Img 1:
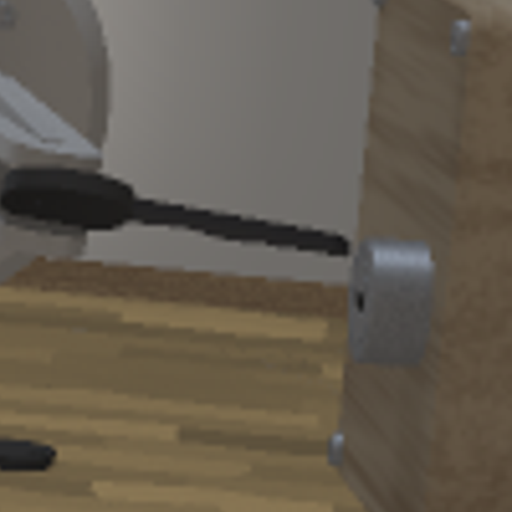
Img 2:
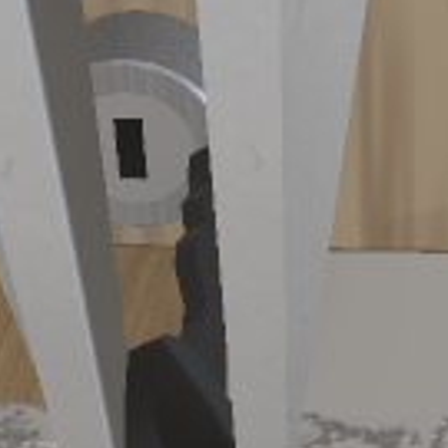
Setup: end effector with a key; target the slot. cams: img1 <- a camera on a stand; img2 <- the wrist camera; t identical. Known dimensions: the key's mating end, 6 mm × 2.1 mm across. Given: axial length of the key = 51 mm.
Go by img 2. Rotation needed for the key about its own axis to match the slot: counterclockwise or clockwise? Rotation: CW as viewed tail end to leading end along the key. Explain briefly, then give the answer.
Across its leading end, its midline runs from [195, 161] to [215, 151]
Matched to the slot, that would run from [193, 157] to [216, 155]
So it's rolled about 25° counterclockwise
=> clockwise
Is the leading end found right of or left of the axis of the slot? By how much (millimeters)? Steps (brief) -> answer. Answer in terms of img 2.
Leading end at [205, 156], slot at [130, 148]
Gap along the axis ≈ 2.1 mm
Pushed straight in, it lands at [208, 143]
Its miss has a component of 74.1 px right
Scale that way ≈ 10.79 px/mm
Offset = 74.1 / 10.79 = 6.9 mm
=> right, 6.9 mm
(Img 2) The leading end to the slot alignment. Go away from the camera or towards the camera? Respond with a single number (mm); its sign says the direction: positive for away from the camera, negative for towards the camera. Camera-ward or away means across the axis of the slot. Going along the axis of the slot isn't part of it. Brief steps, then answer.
Img 2: leading end at [205, 156], slot at [130, 148]
Img 1: leading end at [349, 249], slot at [359, 300]
Let g be the gap along the axis, d the offset away from img 2's camera, and s the offset to the right in img 2
s ≈ 6.9 mm
In img 2 it looks -1.1 mm out along the axis: 0.57 g + 0.82 d - 0.03 s = -1.1
In img 1 it looks 1.9 mm out along the axis: 0.98 g - 0.17 d - 0.08 s = 1.9
Solving: g = 2.1 mm, d = -2.5 mm
=> 2.5
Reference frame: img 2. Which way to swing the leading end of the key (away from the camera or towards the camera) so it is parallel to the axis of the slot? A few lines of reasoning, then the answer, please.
If it were straight, the key would be seen about 35° from end-on
It's seen about 33° from end-on
Its tail end leans 35 - 33 = 2° towards the camera, so its leading end points away from the camera
=> towards
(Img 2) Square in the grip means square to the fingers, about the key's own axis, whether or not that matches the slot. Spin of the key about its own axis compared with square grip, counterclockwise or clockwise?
counterclockwise
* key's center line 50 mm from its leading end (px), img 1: [11, 188]
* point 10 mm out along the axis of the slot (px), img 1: [291, 296]
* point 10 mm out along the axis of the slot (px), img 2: [113, 211]
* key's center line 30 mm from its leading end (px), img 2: [198, 364]
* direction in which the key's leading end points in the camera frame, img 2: [0.05, -0.73, 0.69]
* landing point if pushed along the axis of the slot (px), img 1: [363, 250]
